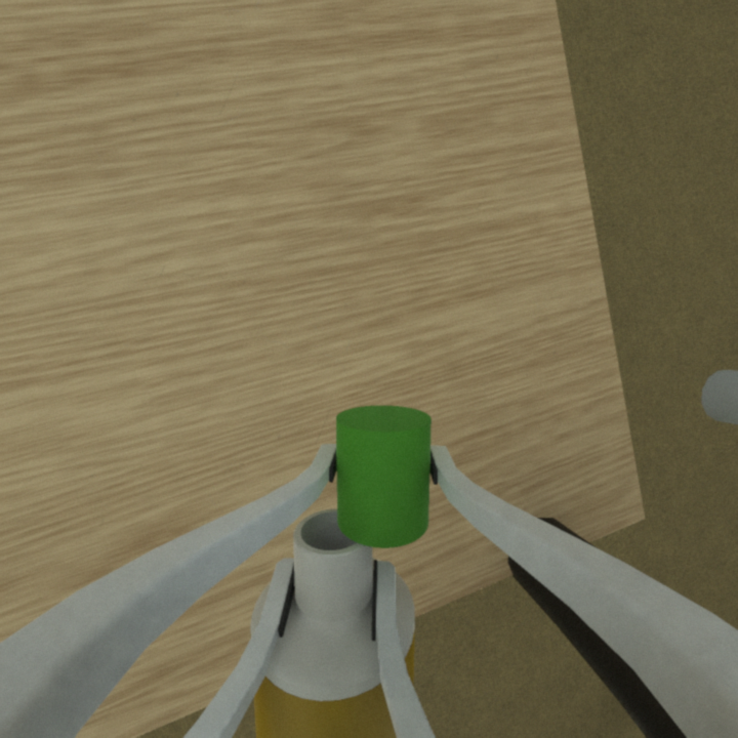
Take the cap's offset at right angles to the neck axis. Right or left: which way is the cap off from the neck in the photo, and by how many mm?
Right, 14.6 mm

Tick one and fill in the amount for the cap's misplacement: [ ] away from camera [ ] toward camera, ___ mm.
Away from camera, 4.3 mm
